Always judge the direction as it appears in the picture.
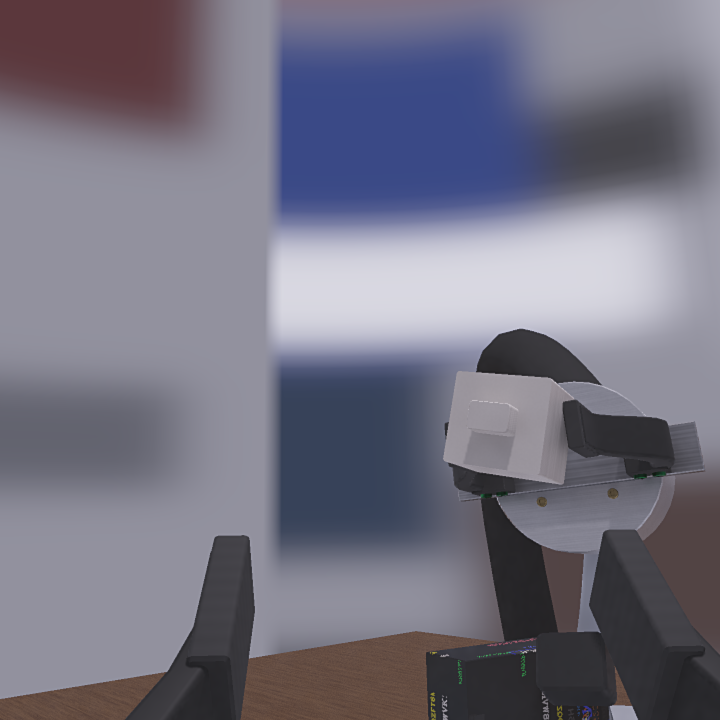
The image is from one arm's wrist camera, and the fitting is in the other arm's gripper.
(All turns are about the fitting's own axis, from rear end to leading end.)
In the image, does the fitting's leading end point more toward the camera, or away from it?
toward
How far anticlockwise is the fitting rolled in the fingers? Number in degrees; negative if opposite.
-15.9
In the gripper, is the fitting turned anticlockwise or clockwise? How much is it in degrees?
clockwise, 15.9 degrees
